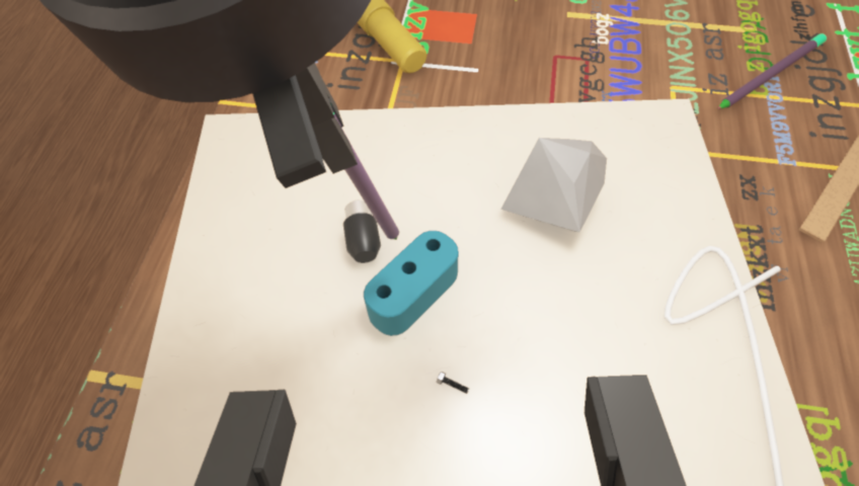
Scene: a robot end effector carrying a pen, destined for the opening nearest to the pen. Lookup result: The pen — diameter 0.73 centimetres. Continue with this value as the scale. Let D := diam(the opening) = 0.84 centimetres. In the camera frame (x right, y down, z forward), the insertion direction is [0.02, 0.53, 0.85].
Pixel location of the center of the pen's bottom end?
(396, 239)

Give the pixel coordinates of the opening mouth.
(409, 267)

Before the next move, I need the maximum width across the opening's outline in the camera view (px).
15 px

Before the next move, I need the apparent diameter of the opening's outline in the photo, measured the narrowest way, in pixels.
13 px

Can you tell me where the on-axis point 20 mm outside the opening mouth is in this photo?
(407, 249)

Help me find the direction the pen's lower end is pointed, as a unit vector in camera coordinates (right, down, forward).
[0.16, 0.37, 0.91]

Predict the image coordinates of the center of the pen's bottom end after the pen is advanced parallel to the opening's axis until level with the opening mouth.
(400, 274)

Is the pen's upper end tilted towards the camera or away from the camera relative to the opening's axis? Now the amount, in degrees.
towards, 8.9°

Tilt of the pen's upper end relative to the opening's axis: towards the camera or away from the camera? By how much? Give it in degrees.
towards, 8.9°

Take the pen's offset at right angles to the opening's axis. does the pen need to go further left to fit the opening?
no

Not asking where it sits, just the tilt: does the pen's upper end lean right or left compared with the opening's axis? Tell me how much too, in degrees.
left, 9.5°

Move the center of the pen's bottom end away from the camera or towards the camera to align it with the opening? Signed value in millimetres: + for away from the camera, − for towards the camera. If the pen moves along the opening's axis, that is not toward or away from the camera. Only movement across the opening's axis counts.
3.5

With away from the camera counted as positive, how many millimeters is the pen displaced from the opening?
-3.5 mm

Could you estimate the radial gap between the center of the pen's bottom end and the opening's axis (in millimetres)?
6.1 mm
